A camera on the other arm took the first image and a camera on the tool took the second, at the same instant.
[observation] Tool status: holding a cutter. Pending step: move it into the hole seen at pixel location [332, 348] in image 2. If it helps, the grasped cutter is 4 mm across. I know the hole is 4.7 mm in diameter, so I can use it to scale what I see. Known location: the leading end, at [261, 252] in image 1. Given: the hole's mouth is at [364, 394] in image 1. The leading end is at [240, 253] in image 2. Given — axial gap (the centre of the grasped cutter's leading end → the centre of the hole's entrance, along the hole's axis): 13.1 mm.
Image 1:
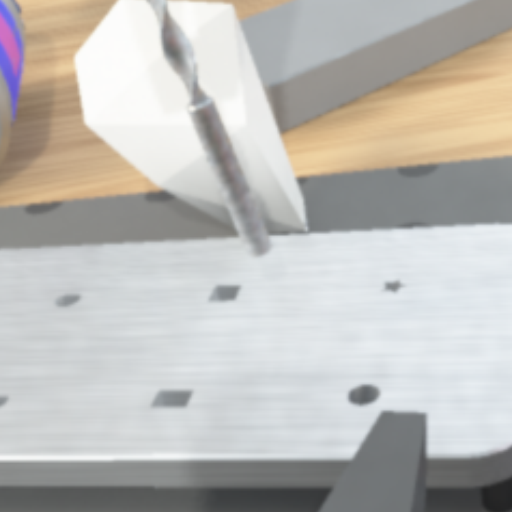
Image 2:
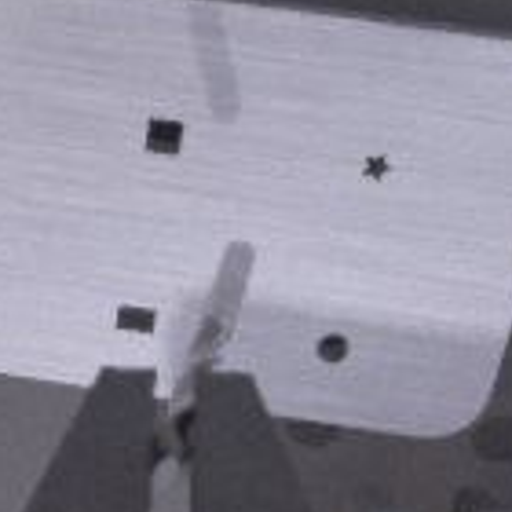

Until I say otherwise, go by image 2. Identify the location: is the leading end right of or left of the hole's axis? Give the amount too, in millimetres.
10.9 mm left
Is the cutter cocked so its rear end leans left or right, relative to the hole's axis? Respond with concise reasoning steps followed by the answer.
Leading end at [240, 253]
50 mm back along its center line: [172, 450]
If it were straight, that would be at [248, 464]
The difference has a component of 73.0 px left
At about 10.65 px/mm, that's 73.0 / 10.65 = 6.9 mm
Its rear end leans asin(6.9 / 50) = 8° that way, so its leading end points right
=> Left
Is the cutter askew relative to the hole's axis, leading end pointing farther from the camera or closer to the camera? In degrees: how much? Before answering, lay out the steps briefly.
Leading end at [240, 253]
50 mm back along its center line: [172, 450]
If it were straight, that would be at [248, 464]
The difference has a component of 18.2 px closer to the camera
At about 9.03 px/mm, that's 18.2 / 9.03 = 2.0 mm
Its rear end leans asin(2.0 / 50) = 2° that way, so its leading end points farther from the camera
=> 2 degrees farther
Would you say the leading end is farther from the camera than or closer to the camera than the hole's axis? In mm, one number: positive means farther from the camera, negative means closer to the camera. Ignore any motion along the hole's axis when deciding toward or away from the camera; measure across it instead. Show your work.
Image 2: leading end at [240, 253], hole at [332, 348]
Image 1: leading end at [261, 252], hole at [364, 394]
Let g be the gap along the axis, d the offset away from image 2's camera, and s the offset to the right in image 2
s ≈ -10.9 mm
In image 2 it looks -14.1 mm out along the axis: 0.47 g + 0.88 d + 0.06 s = -14.1
In image 1 it looks 24.0 mm out along the axis: 0.8 g - 0.61 d = 24.0
Solving: g = 13.0 mm, d = -22.2 mm
=> -22.2
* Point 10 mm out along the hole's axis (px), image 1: [352, 336]
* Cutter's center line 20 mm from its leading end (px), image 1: [210, 129]
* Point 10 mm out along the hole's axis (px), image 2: [338, 382]
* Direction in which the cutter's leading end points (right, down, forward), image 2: [0.25, -0.43, 0.87]
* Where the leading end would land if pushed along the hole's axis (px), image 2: [238, 215]
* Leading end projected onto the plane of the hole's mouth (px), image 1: [279, 324]
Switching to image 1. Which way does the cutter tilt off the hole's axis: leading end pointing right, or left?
Right
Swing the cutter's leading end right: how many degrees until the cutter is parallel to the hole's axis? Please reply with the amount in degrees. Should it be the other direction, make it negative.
-8
